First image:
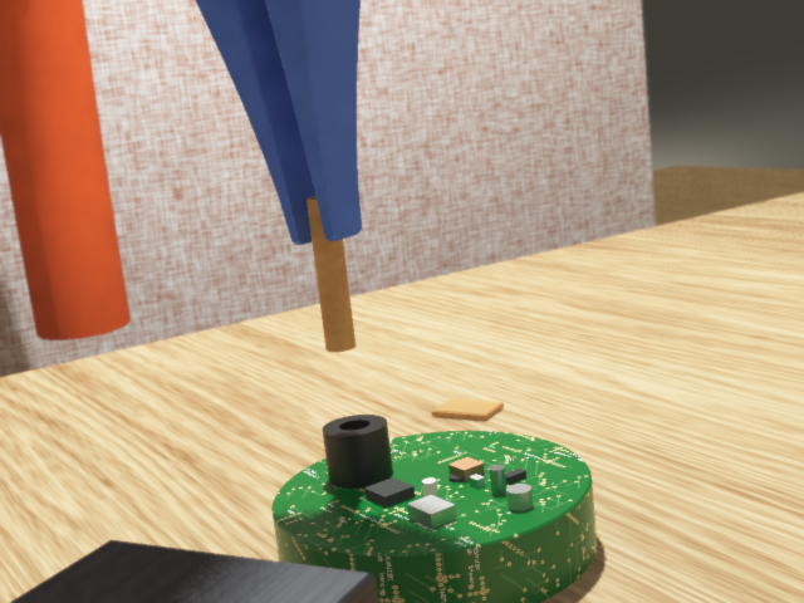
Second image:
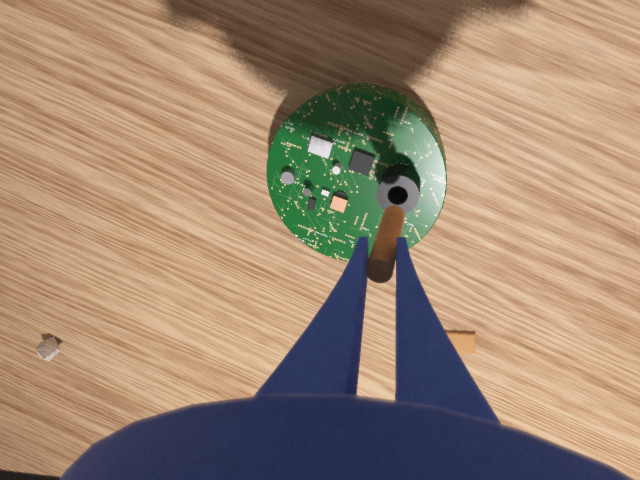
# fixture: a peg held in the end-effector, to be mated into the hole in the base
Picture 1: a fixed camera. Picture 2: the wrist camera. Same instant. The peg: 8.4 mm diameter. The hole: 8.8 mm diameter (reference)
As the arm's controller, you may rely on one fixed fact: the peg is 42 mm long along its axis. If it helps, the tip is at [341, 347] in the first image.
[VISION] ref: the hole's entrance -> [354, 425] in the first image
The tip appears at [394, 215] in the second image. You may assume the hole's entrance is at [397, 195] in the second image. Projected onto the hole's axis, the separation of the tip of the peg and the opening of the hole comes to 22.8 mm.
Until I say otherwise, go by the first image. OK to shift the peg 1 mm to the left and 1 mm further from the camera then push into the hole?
No. That move goes the wrong way. Shift the peg 1 mm to the right and 1 mm further from the camera. Then slide it straight in.
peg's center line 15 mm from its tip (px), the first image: [334, 295]
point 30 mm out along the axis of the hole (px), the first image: [341, 321]
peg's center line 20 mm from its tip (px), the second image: [387, 238]
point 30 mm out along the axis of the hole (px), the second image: [391, 226]
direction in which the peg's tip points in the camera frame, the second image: [0.26, -0.45, 0.85]
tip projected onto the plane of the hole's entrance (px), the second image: [398, 193]
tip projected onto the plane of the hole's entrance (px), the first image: [351, 426]
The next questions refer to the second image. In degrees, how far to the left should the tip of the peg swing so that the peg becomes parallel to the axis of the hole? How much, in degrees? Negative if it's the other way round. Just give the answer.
1
